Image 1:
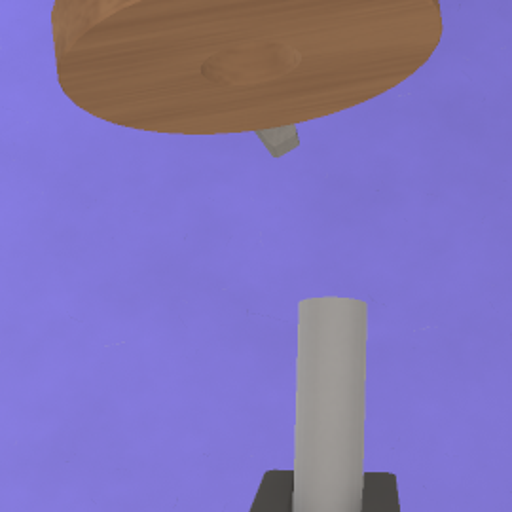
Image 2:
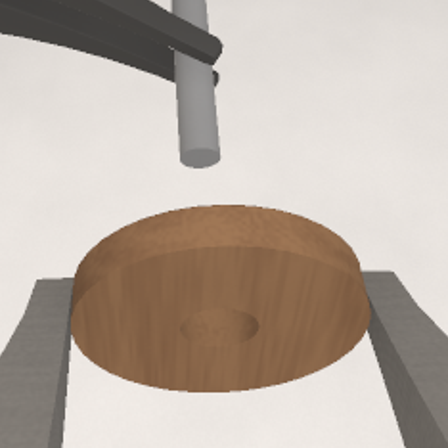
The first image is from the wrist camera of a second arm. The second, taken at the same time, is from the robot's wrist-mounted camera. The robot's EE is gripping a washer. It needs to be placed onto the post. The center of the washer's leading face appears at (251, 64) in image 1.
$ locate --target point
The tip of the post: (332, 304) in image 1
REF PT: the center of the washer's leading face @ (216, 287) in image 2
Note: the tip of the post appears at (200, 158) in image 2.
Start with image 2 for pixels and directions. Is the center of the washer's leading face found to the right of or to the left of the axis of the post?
Right
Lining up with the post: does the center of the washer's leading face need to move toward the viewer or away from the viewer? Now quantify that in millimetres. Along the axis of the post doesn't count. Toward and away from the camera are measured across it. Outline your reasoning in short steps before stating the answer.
Image 2: leading end at (216, 287), post at (200, 158)
Image 1: leading end at (251, 64), post at (332, 304)
Let g be the gap along the axis, d the offset away from image 2's camera, and s the offset to the right in image 2
s ≈ 1.1 mm
In image 2 it looks 20.3 mm out along the axis: 0.88 g + 0.48 d = 20.3
In image 1 it looks -10.5 mm across the axis (right is positive): 1.0 d - 0.02 s = -10.5
Solving: g = 28.8 mm, d = -10.5 mm
So: 10.5 mm away
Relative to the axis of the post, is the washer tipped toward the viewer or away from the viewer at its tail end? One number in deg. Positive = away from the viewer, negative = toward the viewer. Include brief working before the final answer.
Leading end at (216, 287)
10 mm back along its center line: (221, 349)
If it were straight, that would be at (221, 353)
The difference has a component of 3.1 px toward the viewer
At about 1.99 px/mm, that's 3.1 / 1.99 = 1.6 mm
Its tail end leans asin(1.6 / 10) = 9° that way, so its leading end points away from the viewer
So: -9
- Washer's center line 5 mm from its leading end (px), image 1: (245, 24)
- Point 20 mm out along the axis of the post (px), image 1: (337, 136)
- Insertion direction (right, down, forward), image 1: [-0.03, 1.00, -0.07]
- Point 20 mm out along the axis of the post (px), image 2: (207, 259)
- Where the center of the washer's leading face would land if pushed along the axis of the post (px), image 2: (203, 130)
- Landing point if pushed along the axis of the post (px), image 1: (243, 303)
